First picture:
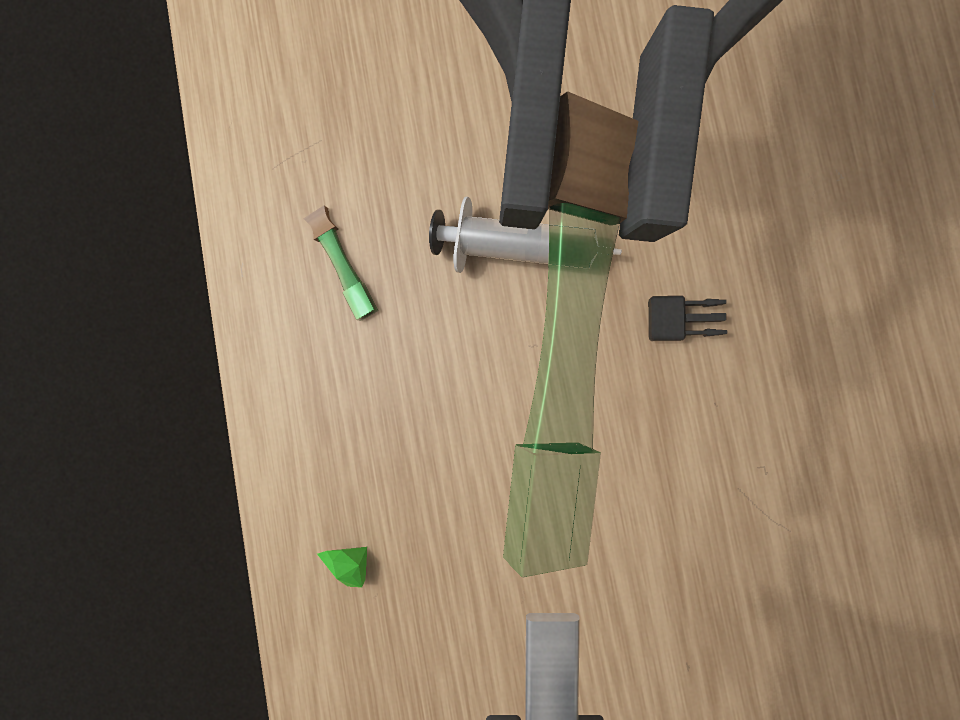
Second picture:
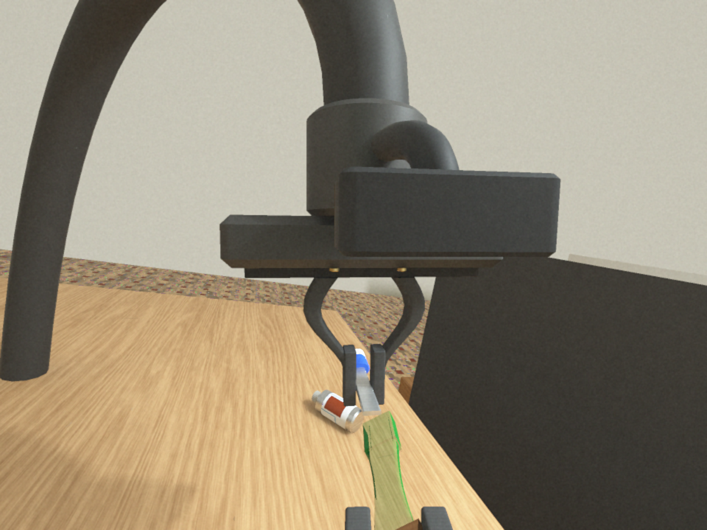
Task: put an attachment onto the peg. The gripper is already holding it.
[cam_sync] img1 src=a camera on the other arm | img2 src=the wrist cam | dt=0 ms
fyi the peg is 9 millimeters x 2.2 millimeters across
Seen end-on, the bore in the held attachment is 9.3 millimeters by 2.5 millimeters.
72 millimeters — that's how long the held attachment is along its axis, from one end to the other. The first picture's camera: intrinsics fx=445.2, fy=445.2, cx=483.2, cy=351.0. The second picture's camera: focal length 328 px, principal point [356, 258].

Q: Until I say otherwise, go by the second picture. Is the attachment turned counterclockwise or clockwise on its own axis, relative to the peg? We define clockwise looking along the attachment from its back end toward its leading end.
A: Counterclockwise

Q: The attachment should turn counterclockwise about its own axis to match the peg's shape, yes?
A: No

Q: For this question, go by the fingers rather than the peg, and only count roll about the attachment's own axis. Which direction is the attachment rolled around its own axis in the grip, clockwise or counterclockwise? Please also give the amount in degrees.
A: 27 deg counterclockwise

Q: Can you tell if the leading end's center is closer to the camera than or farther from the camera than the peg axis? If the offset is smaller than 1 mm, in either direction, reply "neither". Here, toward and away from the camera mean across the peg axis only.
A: neither

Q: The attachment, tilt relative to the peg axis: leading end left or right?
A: Right

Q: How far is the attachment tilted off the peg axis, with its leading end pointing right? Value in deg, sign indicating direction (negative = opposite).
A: 6

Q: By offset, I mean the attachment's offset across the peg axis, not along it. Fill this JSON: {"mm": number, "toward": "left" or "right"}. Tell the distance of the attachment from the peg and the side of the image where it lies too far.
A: {"mm": 1.6, "toward": "right"}

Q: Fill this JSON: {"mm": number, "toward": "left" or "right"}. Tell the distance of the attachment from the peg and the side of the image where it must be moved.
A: {"mm": 1.6, "toward": "left"}
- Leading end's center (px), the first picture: [545, 562]
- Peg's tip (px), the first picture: [552, 617]
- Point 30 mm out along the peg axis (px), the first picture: [554, 440]
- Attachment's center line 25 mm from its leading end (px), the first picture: [562, 412]
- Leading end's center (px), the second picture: [378, 422]
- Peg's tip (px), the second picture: [372, 413]
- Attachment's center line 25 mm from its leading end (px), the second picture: [384, 460]
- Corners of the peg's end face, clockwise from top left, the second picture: [362, 411], [381, 410], [381, 415], [362, 416]
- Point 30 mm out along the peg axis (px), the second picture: [385, 453]
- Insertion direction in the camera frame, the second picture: [-0.11, -0.03, 0.99]
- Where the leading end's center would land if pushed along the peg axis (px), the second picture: [375, 411]
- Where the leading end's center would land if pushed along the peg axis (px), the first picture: [544, 619]

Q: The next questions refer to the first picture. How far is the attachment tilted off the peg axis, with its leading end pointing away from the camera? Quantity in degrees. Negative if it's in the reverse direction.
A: -1
